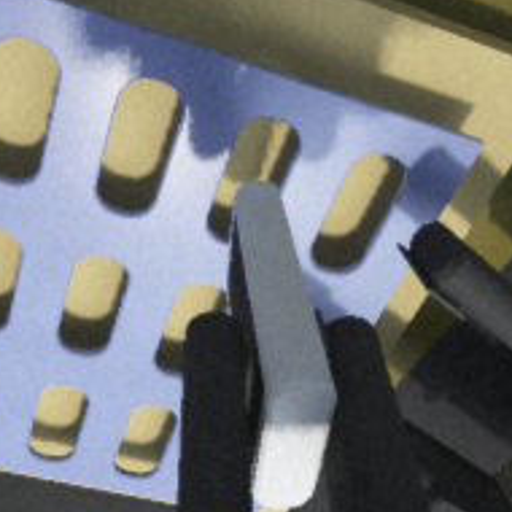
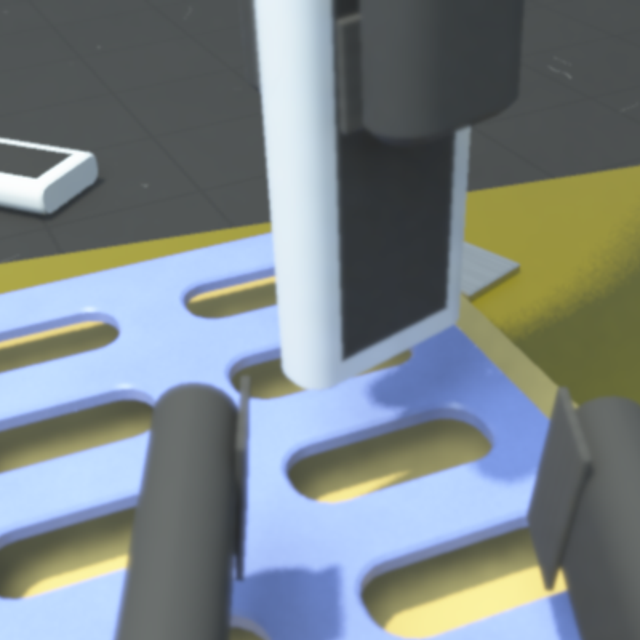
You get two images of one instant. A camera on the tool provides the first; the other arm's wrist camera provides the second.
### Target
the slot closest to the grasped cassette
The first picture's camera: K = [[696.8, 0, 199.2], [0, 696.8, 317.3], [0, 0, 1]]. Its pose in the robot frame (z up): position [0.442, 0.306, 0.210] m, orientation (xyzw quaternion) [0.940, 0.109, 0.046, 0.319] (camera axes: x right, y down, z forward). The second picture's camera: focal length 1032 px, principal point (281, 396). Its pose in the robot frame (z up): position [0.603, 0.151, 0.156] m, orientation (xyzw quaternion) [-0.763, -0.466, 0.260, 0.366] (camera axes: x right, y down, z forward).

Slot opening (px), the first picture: (251, 186)
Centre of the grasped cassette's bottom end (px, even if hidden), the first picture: (251, 239)
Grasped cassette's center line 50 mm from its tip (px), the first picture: (278, 379)
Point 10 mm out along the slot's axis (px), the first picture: (254, 203)
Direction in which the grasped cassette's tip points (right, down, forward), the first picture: [-0.05, -0.63, 0.77]
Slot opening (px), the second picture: (390, 449)
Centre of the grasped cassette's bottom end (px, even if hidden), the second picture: (373, 343)
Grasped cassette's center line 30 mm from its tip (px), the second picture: (372, 181)
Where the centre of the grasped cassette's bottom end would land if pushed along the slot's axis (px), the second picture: (373, 452)
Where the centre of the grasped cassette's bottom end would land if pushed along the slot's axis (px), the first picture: (245, 195)

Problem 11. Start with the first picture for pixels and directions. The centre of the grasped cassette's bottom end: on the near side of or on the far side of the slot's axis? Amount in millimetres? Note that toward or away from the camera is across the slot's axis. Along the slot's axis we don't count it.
Far side, 2 mm

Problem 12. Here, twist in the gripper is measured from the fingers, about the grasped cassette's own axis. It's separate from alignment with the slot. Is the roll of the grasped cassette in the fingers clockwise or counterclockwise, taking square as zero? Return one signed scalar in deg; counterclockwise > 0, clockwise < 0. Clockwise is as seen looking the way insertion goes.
-1

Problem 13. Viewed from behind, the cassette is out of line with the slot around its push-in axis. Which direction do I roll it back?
Clockwise

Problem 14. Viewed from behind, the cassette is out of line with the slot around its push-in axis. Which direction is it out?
Counterclockwise

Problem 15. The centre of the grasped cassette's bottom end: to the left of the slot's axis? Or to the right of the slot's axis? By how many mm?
Left, 2 mm

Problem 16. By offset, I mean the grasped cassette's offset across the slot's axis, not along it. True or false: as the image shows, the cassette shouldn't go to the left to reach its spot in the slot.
True

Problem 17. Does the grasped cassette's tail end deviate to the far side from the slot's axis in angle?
Yes

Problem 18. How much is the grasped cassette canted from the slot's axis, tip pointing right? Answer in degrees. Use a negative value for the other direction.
-1

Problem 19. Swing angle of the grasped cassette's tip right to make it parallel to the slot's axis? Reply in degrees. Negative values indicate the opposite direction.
1

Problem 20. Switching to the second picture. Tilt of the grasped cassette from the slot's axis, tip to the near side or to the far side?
Far side

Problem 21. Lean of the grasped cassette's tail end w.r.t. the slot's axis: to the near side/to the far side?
Near side
